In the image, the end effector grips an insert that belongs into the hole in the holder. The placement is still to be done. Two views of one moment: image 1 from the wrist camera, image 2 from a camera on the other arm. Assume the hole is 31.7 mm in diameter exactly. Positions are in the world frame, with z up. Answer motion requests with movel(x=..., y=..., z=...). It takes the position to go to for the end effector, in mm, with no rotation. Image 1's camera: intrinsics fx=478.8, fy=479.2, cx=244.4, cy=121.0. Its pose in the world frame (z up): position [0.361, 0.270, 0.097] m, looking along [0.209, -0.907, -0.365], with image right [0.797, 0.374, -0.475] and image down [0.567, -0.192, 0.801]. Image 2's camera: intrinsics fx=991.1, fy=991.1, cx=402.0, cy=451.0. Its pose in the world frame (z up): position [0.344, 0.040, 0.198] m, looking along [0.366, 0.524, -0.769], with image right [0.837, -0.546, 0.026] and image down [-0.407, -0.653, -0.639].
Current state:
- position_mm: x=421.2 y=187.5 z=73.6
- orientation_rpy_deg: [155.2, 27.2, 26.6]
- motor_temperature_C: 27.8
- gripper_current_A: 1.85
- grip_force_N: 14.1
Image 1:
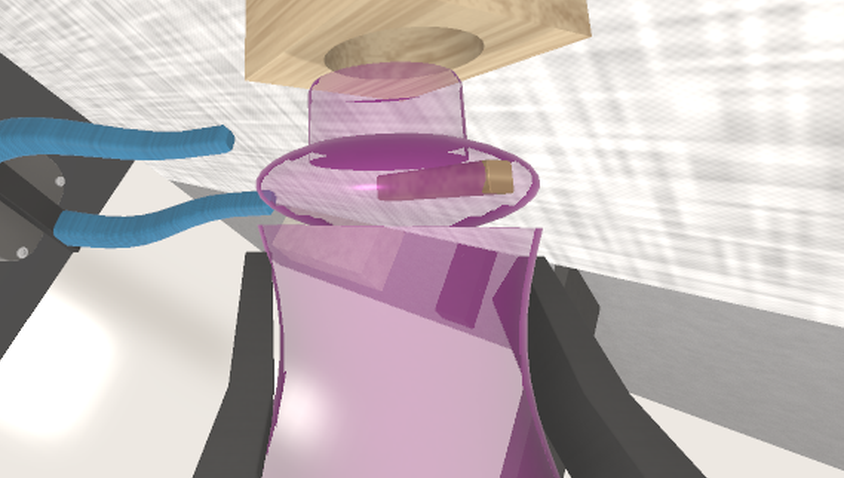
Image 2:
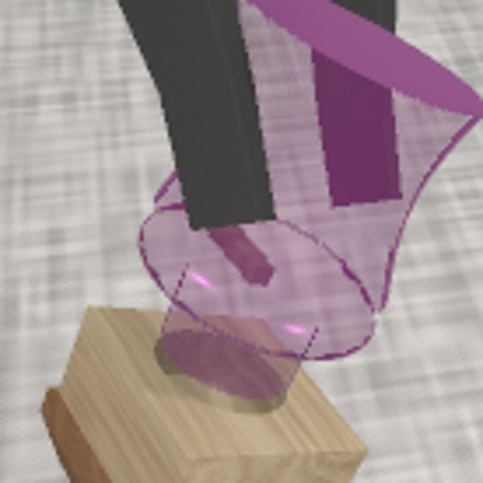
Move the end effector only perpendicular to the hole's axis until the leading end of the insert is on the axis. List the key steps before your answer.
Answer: Now at x=421.2 y=187.5 z=73.6
Move by x=2.5 y=2.9 z=-1.4
x: 421.2 + 2.5 = 423.7
y: 187.5 + 2.9 = 190.4
z: 73.6 - 1.4 = 72.2
Final answer: movel(x=423.7, y=190.4, z=72.2)
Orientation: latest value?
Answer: [155.2, 27.2, 26.6]
